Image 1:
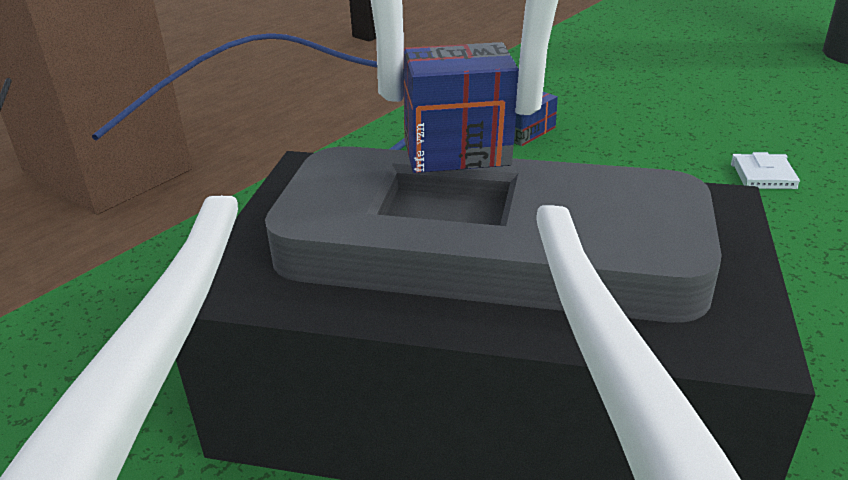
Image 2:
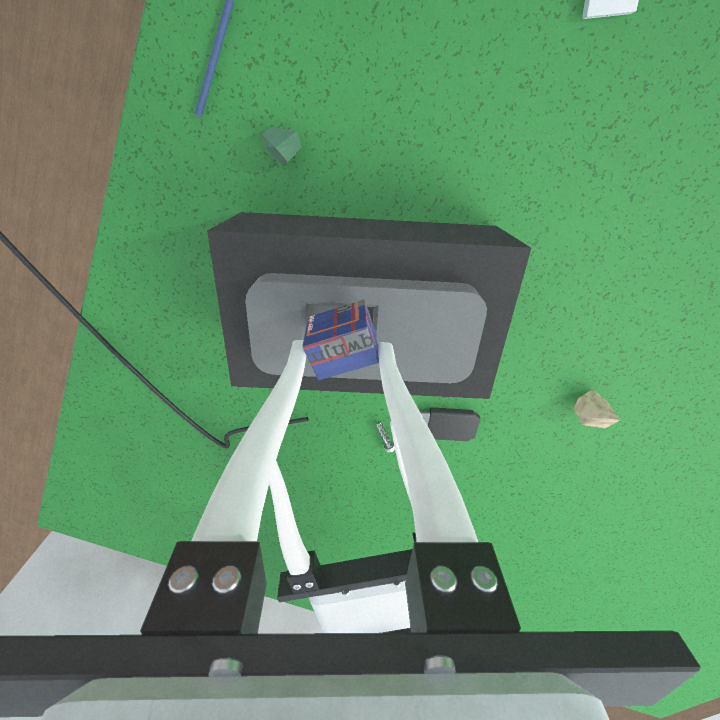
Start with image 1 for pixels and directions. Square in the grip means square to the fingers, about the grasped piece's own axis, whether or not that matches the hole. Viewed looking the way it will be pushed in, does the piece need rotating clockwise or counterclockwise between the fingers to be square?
clockwise
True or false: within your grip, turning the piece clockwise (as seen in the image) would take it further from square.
False
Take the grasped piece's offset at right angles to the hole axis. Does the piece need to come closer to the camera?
Yes.
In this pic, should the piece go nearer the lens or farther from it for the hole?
Nearer
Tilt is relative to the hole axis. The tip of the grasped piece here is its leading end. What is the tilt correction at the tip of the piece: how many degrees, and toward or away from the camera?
2° toward the camera
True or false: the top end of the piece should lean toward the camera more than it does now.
False
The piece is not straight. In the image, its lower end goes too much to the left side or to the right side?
left
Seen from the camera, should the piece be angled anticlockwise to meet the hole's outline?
No
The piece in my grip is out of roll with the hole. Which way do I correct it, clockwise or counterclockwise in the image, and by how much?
Clockwise, by 21°.
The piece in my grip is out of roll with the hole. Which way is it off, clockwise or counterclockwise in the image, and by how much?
Counterclockwise, by 21°.
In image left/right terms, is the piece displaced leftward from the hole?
No
